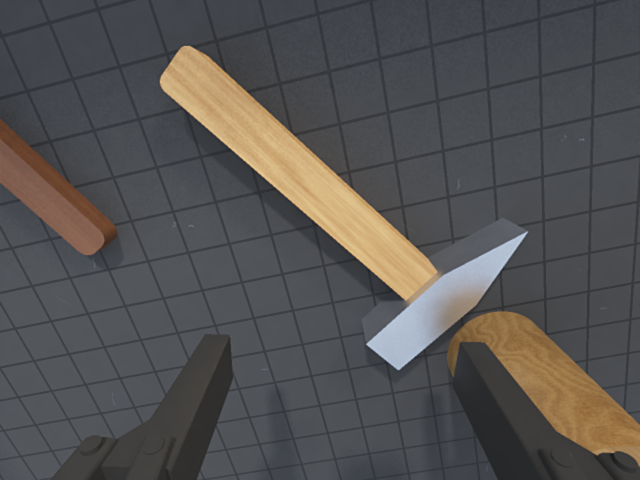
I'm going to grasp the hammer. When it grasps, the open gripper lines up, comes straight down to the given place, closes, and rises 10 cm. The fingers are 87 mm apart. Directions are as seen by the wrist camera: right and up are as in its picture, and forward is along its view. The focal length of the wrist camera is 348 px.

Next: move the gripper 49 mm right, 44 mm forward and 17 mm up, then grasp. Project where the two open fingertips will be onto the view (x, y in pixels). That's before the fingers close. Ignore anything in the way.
[347, 295] and [516, 300]

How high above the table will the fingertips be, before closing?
21 mm

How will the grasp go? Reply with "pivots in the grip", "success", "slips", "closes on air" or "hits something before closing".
success
